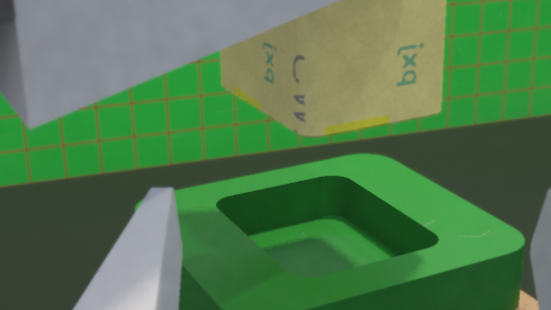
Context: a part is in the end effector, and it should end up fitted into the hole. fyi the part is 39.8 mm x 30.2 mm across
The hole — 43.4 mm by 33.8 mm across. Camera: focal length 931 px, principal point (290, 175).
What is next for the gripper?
Move the part 1.4 mm away from the camera. Then guide it straight in.
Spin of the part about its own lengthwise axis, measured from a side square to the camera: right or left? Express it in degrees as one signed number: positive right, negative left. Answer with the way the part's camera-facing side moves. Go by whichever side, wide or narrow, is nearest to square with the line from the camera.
+29.1
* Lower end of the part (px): (325, 98)
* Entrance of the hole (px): (322, 220)
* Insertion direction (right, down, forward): [0.02, 0.93, 0.37]
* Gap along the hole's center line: 27.2 mm
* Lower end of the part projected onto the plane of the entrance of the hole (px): (326, 223)
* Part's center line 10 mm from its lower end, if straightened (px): (325, 49)
